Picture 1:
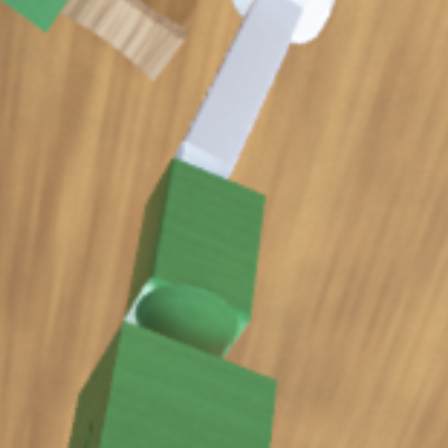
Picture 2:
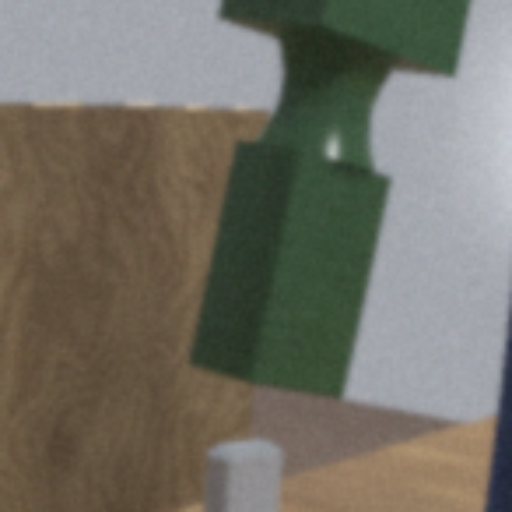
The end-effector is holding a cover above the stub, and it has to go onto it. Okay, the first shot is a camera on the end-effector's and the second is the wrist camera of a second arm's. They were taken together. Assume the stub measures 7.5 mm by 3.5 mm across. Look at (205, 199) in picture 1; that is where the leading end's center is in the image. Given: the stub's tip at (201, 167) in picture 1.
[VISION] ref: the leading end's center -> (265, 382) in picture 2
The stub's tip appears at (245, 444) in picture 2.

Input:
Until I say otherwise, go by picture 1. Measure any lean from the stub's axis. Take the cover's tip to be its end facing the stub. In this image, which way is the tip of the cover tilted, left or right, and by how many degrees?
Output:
Left, 11 degrees
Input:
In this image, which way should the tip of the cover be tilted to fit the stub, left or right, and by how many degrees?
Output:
Right, 11 degrees
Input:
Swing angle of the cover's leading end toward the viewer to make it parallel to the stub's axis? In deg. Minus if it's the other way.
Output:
-3
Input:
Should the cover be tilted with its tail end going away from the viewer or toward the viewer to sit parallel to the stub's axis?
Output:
Toward
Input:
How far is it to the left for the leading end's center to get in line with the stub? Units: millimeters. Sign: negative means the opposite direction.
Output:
2
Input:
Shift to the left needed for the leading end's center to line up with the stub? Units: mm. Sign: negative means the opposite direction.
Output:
2
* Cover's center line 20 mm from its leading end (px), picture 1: (188, 309)
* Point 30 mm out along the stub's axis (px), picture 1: (135, 305)
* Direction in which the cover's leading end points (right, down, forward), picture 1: [0.16, -0.79, 0.59]
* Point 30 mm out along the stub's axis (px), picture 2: (263, 128)
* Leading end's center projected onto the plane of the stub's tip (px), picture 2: (261, 441)
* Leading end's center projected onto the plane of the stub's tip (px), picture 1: (216, 175)
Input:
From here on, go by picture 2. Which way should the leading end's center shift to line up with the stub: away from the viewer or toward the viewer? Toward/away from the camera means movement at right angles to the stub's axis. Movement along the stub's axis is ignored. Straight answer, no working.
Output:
Toward
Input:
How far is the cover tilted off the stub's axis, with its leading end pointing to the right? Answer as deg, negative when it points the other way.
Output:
-9
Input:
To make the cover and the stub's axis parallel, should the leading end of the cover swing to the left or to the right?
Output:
Right
